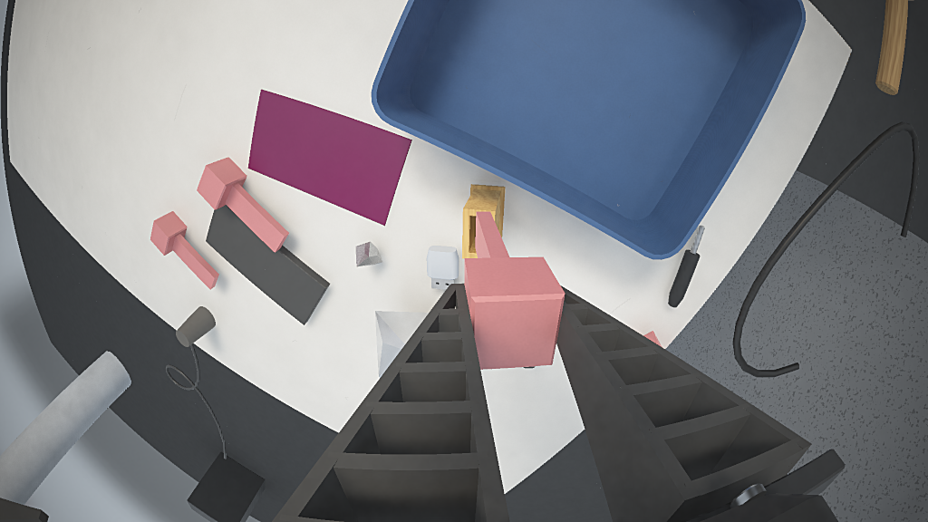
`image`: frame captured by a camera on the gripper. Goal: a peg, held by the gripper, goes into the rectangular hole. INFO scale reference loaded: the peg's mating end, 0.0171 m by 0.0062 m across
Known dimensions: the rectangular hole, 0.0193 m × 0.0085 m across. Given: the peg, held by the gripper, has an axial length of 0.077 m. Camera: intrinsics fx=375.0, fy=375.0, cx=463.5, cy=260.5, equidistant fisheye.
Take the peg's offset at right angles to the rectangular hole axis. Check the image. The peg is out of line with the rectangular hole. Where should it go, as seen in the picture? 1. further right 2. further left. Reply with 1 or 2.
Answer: 2

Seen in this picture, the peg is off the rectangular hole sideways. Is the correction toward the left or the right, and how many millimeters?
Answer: Toward the left, 1.2 mm

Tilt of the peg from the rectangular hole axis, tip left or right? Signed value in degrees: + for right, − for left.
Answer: -13

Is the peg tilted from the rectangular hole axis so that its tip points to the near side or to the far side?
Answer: far side

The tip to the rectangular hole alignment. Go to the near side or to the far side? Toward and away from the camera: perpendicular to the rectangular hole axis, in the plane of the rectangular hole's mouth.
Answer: far side

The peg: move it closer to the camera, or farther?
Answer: Farther

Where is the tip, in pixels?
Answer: (482, 230)

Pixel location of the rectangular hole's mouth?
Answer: (478, 235)

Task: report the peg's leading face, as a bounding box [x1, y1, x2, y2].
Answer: [475, 211, 490, 247]

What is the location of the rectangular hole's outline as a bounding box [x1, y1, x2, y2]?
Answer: [468, 216, 487, 254]

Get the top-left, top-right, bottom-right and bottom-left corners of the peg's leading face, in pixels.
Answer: (476, 211), (490, 211), (489, 247), (475, 247)

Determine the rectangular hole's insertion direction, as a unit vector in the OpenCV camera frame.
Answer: [0.17, -0.44, 0.88]

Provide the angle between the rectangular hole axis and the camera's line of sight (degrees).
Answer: 24°

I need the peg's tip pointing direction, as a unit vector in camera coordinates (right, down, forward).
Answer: [-0.07, -0.43, 0.90]

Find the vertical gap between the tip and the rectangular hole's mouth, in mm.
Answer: 12.6 mm

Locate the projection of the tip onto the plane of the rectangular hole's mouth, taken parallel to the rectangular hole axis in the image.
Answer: (486, 220)
